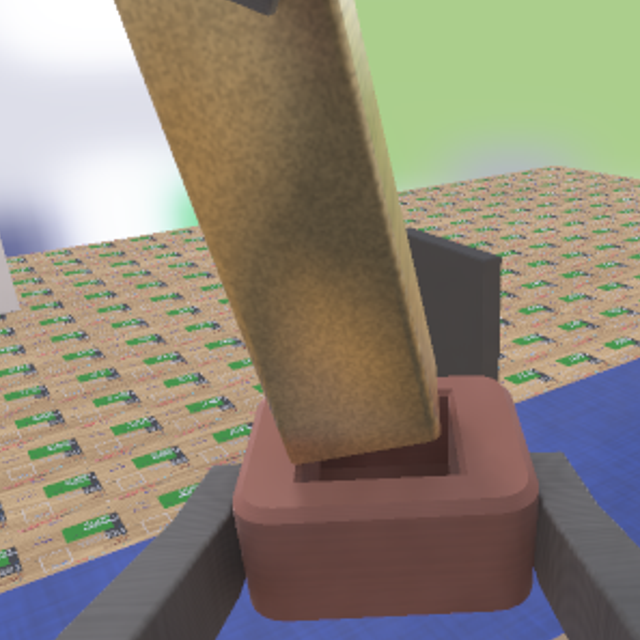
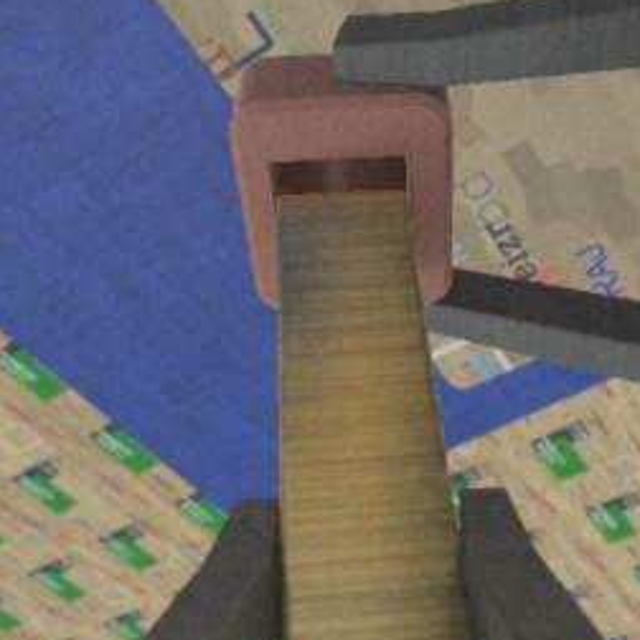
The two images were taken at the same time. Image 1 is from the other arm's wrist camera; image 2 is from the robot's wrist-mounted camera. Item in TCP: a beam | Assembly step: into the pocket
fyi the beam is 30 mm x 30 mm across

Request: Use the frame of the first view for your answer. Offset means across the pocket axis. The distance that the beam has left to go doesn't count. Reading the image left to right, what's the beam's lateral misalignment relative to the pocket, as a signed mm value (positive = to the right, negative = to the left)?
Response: -2.5 mm
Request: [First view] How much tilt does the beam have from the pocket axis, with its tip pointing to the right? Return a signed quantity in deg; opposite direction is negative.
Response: +10.3
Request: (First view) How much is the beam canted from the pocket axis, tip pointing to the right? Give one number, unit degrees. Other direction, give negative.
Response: +10.3
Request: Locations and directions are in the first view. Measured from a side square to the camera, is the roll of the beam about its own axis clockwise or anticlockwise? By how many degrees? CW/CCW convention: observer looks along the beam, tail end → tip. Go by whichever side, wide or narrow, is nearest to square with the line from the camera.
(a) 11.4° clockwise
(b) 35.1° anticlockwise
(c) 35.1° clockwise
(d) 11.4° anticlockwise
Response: a
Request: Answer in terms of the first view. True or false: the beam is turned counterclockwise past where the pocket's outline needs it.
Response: False
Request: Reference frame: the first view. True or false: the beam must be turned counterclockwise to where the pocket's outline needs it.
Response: True
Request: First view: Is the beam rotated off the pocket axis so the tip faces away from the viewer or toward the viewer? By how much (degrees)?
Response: away, 2.9°
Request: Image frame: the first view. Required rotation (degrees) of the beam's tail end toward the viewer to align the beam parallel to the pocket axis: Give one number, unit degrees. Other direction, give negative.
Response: -2.9
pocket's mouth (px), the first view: [380, 431]
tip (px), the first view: [366, 408]
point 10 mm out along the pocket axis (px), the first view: [377, 390]
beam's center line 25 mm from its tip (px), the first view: [335, 301]
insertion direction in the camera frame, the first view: [0.04, 0.87, 0.50]
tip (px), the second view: [344, 241]
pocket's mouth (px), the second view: [345, 220]
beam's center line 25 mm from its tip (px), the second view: [350, 318]
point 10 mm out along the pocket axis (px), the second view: [344, 242]
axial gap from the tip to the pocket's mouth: 5.6 mm
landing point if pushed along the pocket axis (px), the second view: [345, 229]
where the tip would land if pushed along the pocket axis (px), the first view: [368, 431]
